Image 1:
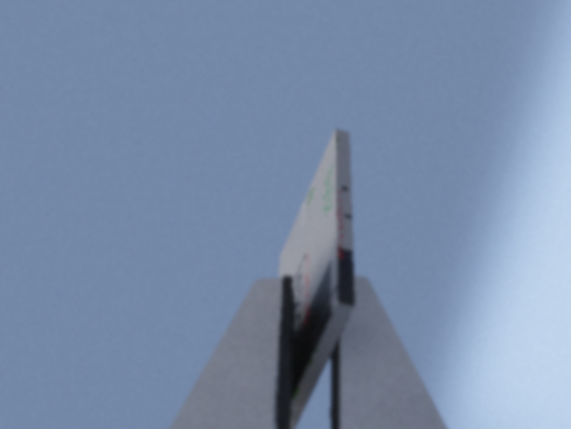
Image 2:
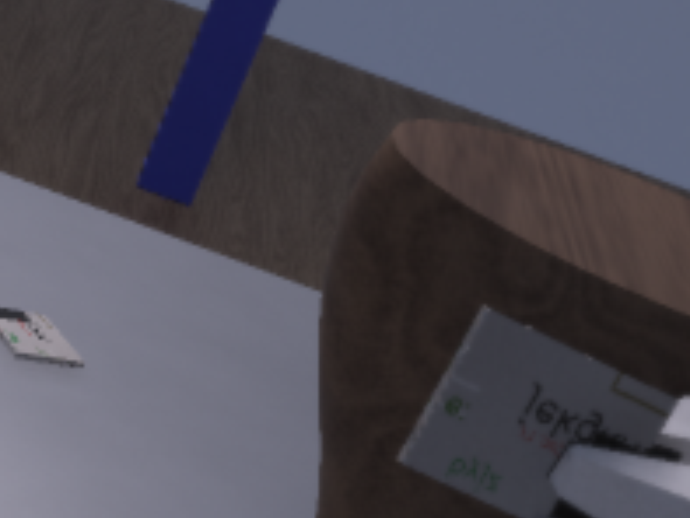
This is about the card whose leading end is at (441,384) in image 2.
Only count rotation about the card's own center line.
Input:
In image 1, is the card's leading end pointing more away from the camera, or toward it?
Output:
Away
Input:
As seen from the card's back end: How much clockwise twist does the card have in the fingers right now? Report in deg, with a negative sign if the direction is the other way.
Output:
+22
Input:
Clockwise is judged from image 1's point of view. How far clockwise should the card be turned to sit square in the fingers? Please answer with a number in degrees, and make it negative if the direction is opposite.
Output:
-22
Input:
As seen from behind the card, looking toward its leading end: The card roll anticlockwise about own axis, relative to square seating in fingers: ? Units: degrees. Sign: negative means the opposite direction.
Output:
-22
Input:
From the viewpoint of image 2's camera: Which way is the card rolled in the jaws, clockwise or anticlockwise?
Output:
Anticlockwise
